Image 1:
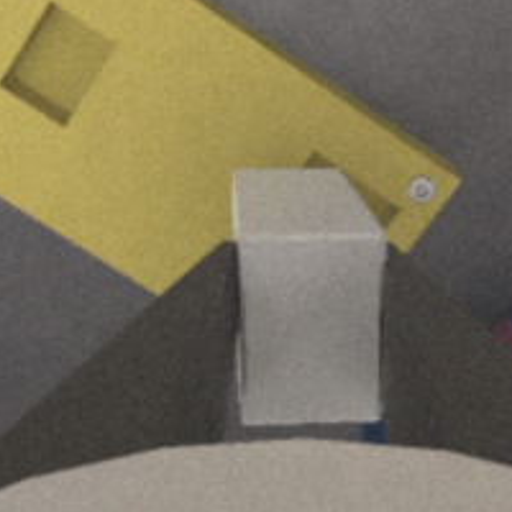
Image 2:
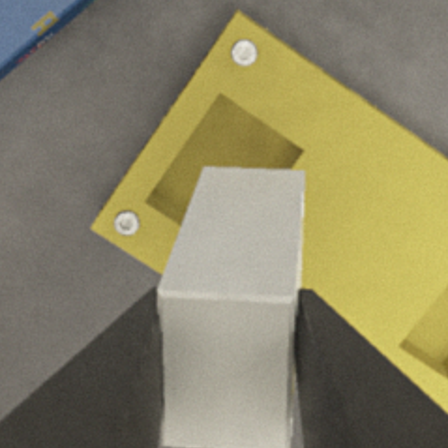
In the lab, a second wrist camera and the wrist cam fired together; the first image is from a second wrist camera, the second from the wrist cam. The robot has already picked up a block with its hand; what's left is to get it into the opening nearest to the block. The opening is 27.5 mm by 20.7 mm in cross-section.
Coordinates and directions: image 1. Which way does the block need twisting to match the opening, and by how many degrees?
Clockwise, 34°

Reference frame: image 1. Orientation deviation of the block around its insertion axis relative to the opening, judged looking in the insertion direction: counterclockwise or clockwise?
counterclockwise

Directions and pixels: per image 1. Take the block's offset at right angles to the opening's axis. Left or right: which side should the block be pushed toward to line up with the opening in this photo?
right

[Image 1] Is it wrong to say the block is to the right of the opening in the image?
Yes

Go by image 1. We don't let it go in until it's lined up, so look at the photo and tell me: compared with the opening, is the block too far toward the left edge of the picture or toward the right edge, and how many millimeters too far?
Toward the left edge, 5.9 mm

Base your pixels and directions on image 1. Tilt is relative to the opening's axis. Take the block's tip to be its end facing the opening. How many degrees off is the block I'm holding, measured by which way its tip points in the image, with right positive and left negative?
-5°

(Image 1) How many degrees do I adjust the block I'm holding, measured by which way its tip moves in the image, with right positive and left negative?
5°

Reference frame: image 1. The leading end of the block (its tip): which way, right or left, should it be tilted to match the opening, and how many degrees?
Right, 5°

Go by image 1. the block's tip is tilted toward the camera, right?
no

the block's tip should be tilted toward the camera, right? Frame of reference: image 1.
yes

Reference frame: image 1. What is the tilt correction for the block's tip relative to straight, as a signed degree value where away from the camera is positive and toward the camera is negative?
-7°

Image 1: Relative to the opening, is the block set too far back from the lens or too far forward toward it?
Too far forward toward the lens, 5.9 mm.
